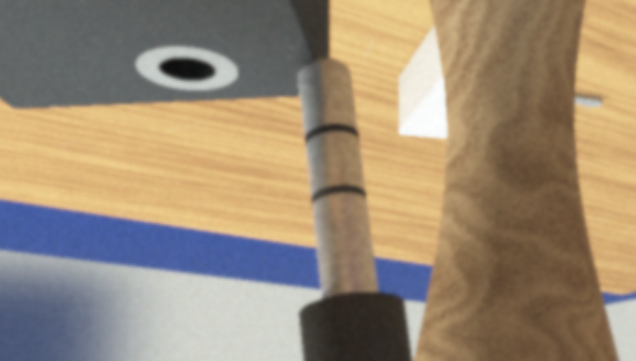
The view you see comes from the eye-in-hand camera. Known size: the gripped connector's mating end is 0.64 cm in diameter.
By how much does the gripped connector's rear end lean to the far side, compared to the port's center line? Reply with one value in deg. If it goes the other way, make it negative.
-7
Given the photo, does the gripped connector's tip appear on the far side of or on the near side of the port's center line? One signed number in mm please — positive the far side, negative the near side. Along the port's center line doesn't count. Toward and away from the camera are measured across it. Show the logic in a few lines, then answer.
Tip at (323, 67), port at (187, 69)
Gap along the axis ≈ 0.5 mm
Pushed straight in, it lands at (323, 63)
Its miss has a component of 13.1 px to the near side
Scale that way ≈ 3.59 px/mm
Offset = 13.1 / 3.59 = 3.6 mm
So: -3.6
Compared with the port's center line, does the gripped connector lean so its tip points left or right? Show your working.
Tip at (323, 67)
30 mm back along its center line: (351, 308)
If it were straight, that would be at (321, 317)
The difference has a component of 26.8 px right
At about 8.81 px/mm, that's 26.8 / 8.81 = 3.0 mm
Its rear end leans asin(3.0 / 30) = 6° that way, so its tip points left
So: left
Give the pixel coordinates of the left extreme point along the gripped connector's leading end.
(304, 68)
